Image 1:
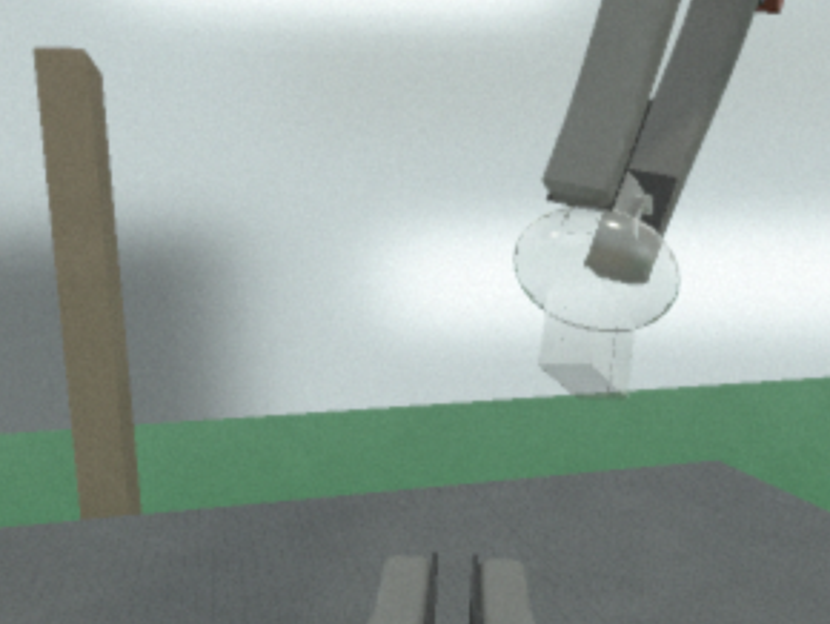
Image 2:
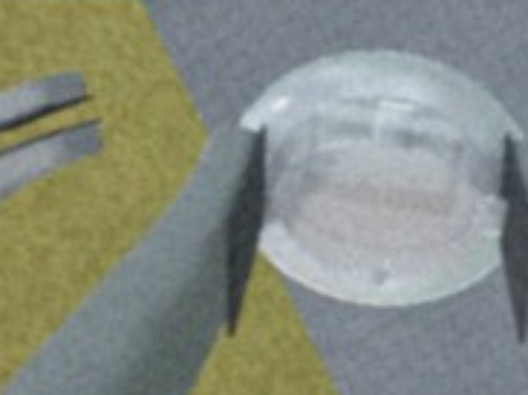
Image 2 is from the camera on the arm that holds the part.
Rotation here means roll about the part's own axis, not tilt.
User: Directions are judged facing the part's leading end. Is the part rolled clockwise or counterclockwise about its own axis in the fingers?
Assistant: Counterclockwise
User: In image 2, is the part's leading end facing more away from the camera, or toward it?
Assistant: Away
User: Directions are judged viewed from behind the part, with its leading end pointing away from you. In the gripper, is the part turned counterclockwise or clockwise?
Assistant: Clockwise
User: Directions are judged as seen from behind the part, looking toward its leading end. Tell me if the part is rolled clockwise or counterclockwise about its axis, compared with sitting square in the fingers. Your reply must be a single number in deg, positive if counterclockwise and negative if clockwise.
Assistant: -7
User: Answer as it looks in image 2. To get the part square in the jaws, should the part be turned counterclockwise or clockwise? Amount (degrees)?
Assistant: 7° counterclockwise
